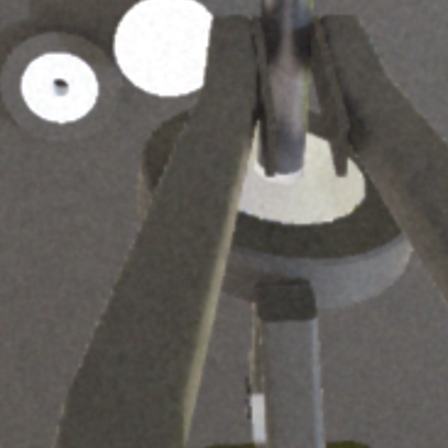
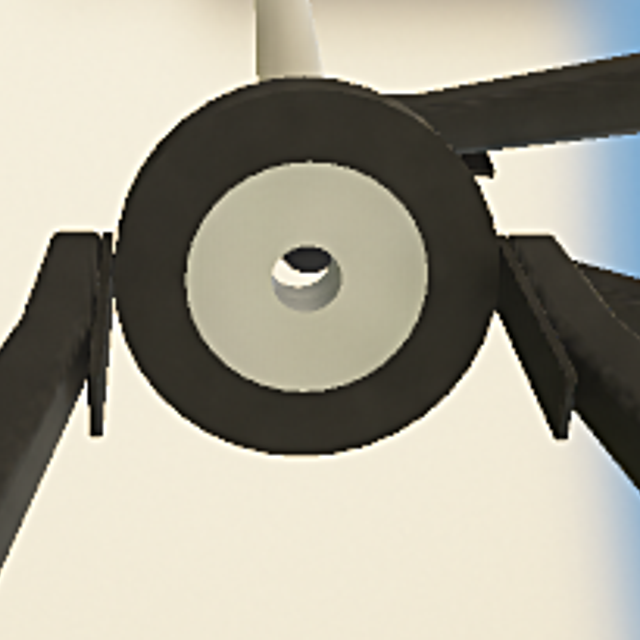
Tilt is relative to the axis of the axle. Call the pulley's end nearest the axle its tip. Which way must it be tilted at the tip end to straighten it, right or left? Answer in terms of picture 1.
left
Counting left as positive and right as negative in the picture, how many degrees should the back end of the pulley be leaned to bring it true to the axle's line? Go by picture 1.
-6.0°
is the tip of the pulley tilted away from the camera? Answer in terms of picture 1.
yes
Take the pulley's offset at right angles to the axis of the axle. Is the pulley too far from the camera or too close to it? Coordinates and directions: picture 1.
Too far from the camera, by 1.8 mm.
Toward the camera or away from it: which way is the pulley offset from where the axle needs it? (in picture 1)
Away
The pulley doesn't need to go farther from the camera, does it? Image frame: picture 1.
No, it doesn't.
